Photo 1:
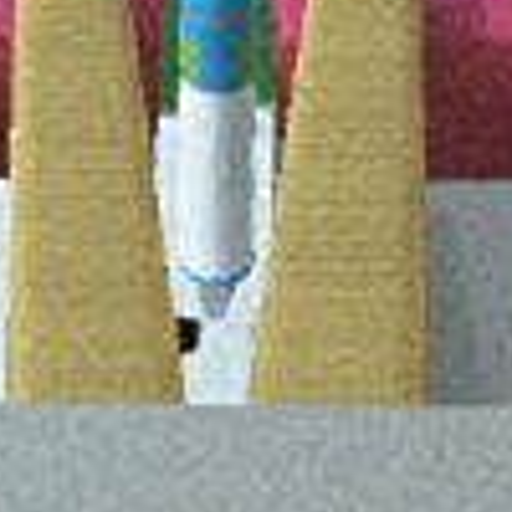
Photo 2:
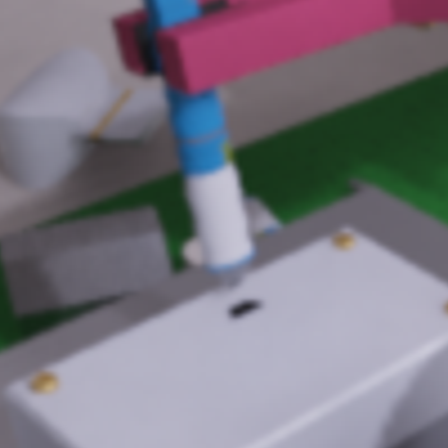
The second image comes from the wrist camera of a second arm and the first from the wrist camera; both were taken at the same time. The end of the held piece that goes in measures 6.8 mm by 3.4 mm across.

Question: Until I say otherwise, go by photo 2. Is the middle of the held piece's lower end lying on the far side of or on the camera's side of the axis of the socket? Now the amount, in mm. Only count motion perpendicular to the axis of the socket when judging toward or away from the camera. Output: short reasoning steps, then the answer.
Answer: Photo 2: tip at [234, 285], socket at [243, 308]
Photo 1: tip at [216, 312], socket at [179, 335]
Let g be the gap along the axis, d the offset away from photo 2's camera, and s the offset to the right in photo 2
s ≈ -1.0 mm
In photo 2 it looks 4.6 mm out along the axis: 0.83 g + 0.56 d = 4.6
In photo 1 it looks 1.6 mm out along the axis: 0.83 g - 0.33 d - 0.45 s = 1.6
Solving: g = 2.9 mm, d = 3.9 mm
Final answer: far side, 3.9 mm

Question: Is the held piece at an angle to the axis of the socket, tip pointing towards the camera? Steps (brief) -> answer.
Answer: If it were straight, the held piece would be seen about 57° from end-on
It's seen about 62° from end-on
Its top leans 62 - 57 = 5° away from the camera, so its tip points towards the camera
Final answer: yes

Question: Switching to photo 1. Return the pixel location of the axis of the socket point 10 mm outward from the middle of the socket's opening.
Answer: [167, 244]

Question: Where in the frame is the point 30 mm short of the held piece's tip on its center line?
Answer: [218, 20]

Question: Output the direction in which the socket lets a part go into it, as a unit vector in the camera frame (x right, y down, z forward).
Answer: [0.11, 0.94, 0.32]

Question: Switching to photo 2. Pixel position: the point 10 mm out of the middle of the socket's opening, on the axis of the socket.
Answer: [236, 264]

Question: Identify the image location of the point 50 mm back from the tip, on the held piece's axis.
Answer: [178, 36]

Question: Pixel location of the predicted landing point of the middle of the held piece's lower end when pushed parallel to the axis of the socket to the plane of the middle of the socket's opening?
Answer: [236, 298]

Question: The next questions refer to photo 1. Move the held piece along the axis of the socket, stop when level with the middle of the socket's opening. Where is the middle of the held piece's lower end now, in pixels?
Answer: [219, 339]

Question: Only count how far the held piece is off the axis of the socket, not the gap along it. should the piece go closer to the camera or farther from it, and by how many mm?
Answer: farther from the camera, 1.5 mm

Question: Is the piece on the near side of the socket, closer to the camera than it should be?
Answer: Yes

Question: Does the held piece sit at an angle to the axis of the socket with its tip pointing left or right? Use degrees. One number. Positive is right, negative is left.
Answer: -6
